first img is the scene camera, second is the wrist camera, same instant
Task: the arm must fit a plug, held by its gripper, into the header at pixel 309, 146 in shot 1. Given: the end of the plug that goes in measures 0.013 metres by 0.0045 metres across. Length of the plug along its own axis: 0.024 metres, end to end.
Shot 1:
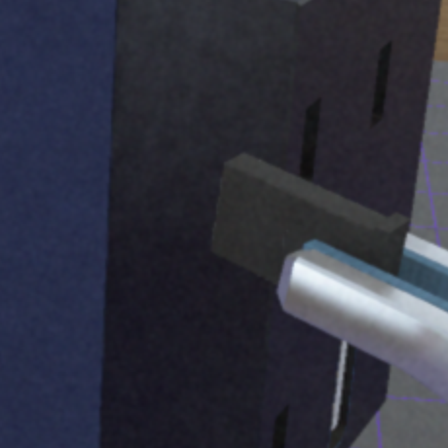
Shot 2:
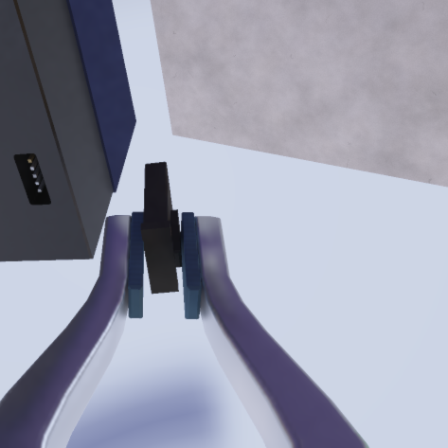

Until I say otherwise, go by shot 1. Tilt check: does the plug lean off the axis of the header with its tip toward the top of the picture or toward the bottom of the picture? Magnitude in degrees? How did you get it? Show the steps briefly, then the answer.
Tip at (226, 201)
10 mm back along its center line: (291, 232)
If it were straight, that would be at (297, 224)
The difference has a component of 9.7 px toward the bottom of the picture
At about 8.12 px/mm, that's 9.7 / 8.12 = 1.2 mm
Its rear end leans asin(1.2 / 10) = 7° that way, so its tip points toward the top of the picture
Answer: 7° up

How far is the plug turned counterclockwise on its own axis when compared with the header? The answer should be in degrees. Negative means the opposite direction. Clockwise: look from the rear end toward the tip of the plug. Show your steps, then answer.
Across its tip, its midline runs from (219, 246) to (233, 156)
Matched to the header, that would run from (220, 245) to (232, 156)
So it's rolled about 2° clockwise
Answer: -2

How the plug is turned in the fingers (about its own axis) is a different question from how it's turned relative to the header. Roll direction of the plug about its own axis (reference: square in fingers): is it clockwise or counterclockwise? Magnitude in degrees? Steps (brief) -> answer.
Across its tip, its midline runs from (219, 246) to (233, 156)
Square in the fingers, that would run from (215, 248) to (237, 154)
So it's rolled about 8° counterclockwise
Answer: 8° counterclockwise

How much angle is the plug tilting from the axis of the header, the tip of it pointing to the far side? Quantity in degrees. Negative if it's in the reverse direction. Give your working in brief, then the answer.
Tip at (226, 201)
10 mm back along its center line: (291, 232)
If it were straight, that would be at (297, 224)
The difference has a component of 2.5 px to the near side
At about 2.77 px/mm, that's 2.5 / 2.77 = 0.9 mm
Its rear end leans asin(0.9 / 10) = 5° that way, so its tip points to the far side
Answer: 5

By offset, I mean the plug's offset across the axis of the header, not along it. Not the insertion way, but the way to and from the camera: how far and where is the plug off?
25.7 mm too close to the camera

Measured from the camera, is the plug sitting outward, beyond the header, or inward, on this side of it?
Inward

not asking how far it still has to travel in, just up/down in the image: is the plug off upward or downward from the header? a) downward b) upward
a
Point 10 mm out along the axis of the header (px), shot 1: (374, 164)
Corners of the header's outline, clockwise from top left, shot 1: (305, 108), (321, 96), (312, 181), (297, 195)
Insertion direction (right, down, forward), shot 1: [-0.88, -0.26, 0.39]
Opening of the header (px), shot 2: (32, 180)
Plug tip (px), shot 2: (159, 188)
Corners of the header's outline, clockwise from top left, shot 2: (12, 154), (35, 153), (52, 204), (30, 205)
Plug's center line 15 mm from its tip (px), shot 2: (159, 231)
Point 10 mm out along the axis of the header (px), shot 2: (19, 208)
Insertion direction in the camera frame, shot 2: [0.16, -0.60, 0.78]
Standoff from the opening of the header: 0.9 mm
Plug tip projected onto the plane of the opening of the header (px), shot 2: (159, 186)
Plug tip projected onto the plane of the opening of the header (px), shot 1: (219, 199)

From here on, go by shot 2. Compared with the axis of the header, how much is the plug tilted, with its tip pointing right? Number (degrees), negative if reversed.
-5

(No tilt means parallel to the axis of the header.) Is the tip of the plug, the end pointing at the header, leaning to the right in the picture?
No
